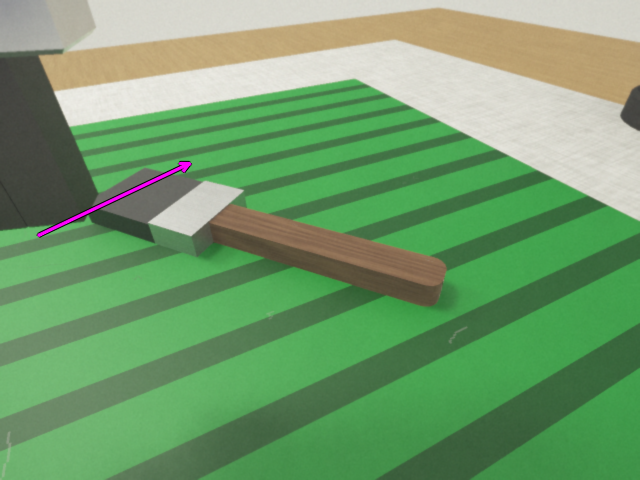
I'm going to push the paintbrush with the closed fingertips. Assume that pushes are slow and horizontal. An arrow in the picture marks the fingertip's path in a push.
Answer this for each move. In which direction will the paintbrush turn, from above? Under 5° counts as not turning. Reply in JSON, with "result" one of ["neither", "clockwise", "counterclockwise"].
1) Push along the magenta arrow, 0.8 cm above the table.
{"result": "clockwise"}
